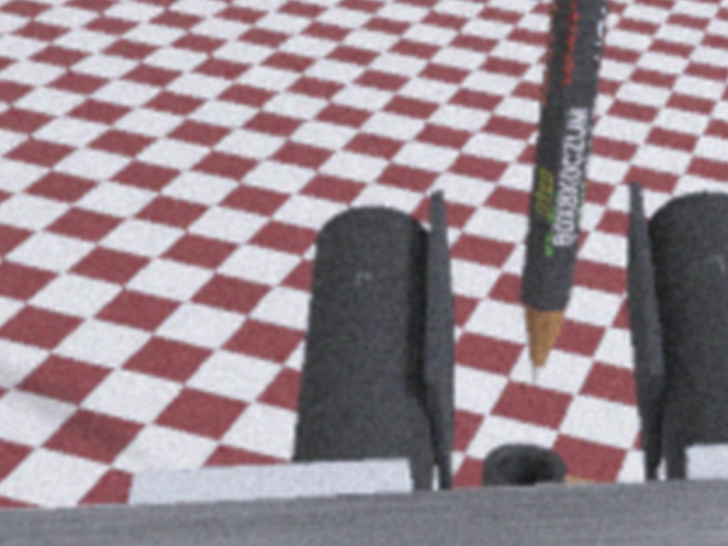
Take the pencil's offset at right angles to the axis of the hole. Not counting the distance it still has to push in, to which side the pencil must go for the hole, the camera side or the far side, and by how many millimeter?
To the camera side, 5 mm.
